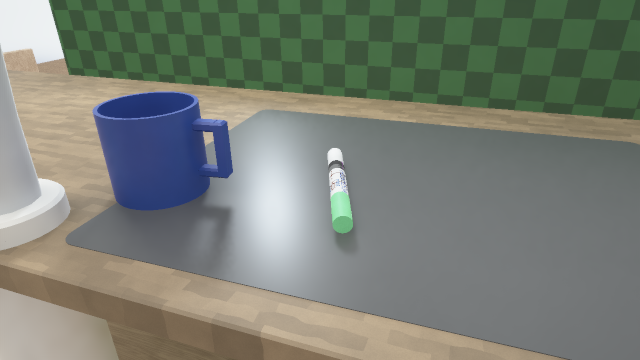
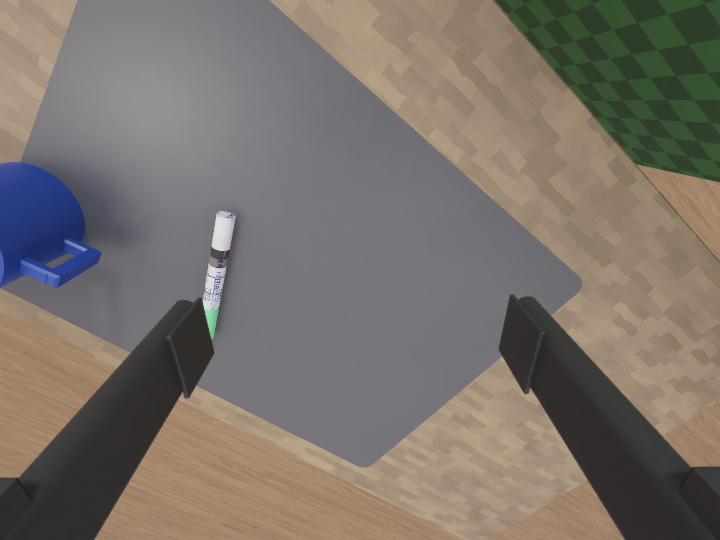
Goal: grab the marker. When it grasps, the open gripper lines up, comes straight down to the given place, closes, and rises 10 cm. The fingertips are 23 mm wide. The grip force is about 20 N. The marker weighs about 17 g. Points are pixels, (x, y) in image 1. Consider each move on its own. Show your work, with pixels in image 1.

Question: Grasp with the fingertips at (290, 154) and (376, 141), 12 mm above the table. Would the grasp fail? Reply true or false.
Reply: Way in: clear.
The fingers overlap it by 4 mm from their tips.
They meet a corner or a slope.
That's too steep for friction to hold.
Answer: true

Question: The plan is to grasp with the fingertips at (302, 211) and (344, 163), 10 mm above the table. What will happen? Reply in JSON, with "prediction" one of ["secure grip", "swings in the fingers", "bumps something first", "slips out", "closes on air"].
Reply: Way in: a finger hits the marker at (335, 156).
Answer: {"prediction": "bumps something first"}

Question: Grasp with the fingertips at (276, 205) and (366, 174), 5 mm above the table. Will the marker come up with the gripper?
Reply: Way in: clear.
The fingers overlap it by 11 mm from their tips.
Width at the pads: 26 mm
Once gripped, the pads press on it head-on.
Weight: about 17 g
Center of mass: (338, 184), 6 mm horizontally from the middle of where it's gripped
The pads can hold that.
Answer: Yes
